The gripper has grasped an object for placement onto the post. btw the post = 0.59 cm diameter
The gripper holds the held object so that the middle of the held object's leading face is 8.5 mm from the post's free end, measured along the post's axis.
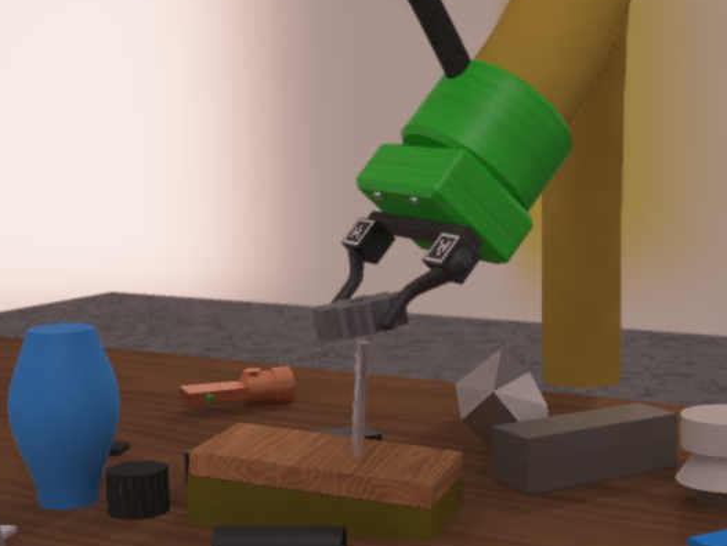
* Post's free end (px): (363,342)
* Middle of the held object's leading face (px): (363,330)
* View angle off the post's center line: 78.7 degrees
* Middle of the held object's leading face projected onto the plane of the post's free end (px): (362,348)
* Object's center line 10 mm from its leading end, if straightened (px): (365,309)

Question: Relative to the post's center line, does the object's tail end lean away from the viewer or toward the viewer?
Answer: Away

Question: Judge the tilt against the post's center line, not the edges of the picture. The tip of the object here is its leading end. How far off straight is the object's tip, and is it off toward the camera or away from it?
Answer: 3.6°, toward the camera

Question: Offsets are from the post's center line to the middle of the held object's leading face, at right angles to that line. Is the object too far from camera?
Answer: No

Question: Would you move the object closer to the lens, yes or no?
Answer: No

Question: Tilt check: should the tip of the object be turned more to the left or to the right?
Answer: left

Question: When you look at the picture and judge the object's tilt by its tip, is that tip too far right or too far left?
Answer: The tip is too far right.
